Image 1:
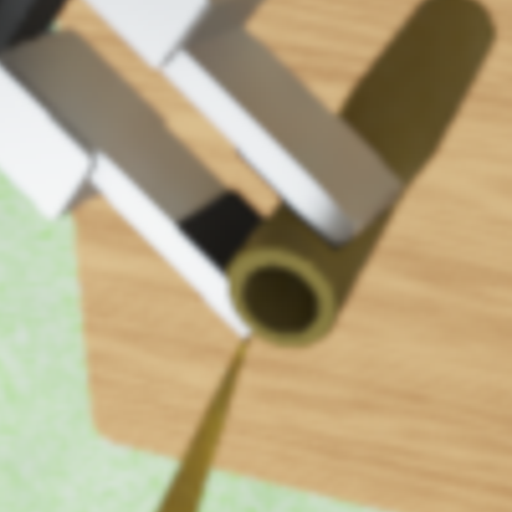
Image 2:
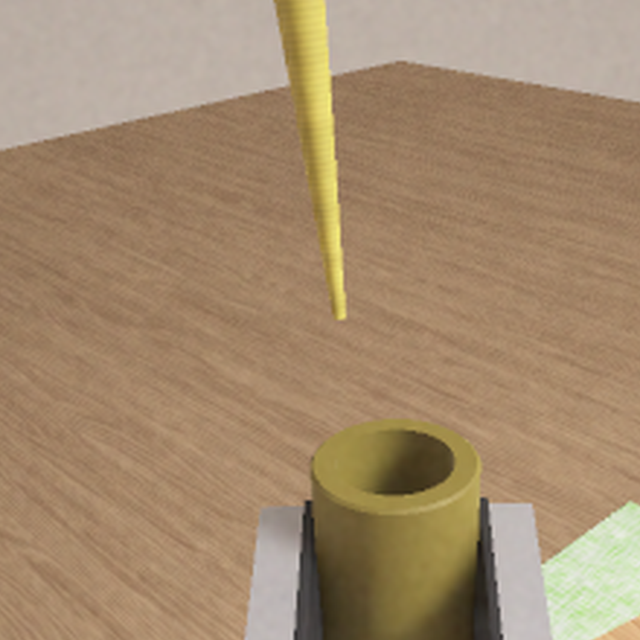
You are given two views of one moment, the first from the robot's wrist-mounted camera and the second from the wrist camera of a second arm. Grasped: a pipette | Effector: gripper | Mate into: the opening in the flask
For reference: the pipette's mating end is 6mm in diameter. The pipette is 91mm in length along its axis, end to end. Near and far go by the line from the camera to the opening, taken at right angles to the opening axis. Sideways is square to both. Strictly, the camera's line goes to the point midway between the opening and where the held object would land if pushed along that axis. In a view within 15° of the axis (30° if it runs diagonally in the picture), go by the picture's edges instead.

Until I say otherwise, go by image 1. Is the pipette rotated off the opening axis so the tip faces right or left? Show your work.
Tip at (246, 338)
30 mm back along its center line: (188, 484)
If it were straight, that would be at (158, 480)
The difference has a component of 27.3 px right
At about 8.48 px/mm, that's 27.3 / 8.48 = 3.2 mm
Its back end leans asin(3.2 / 30) = 6° that way, so its tip points left
Answer: left
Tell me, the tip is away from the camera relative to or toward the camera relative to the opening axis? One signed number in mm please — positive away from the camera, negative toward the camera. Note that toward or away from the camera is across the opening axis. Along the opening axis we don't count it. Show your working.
Image 1: tip at (246, 338), opening at (280, 300)
Image 2: tip at (339, 317), opening at (394, 460)
Let g be the gap along the axis, d the offset away from image 1's camera, and s the offset to the right in image 1
s ≈ -1.3 mm
In image 1 it looks 6.8 mm out along the axis: 0.62 g + 0.78 d = 6.8
In image 2 it looks -5.0 mm across the axis (right is positive): 0.99 d - 0.15 s = -5.0
Solving: g = 17.6 mm, d = -5.2 mm
Answer: -5.2
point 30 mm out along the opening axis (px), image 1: (206, 421)
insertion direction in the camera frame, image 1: [0.27, -0.63, 0.73]
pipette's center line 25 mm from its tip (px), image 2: (302, 25)
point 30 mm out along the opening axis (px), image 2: (389, 177)
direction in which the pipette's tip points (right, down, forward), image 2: [0.10, 0.86, 0.49]
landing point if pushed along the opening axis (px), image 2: (347, 472)
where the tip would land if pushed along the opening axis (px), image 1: (287, 272)
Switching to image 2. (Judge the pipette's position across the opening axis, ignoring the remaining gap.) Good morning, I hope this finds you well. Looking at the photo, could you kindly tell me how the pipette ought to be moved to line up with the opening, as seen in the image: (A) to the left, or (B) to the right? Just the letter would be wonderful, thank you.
B
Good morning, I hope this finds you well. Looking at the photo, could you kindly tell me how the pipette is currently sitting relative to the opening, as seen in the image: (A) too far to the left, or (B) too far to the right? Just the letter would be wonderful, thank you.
A
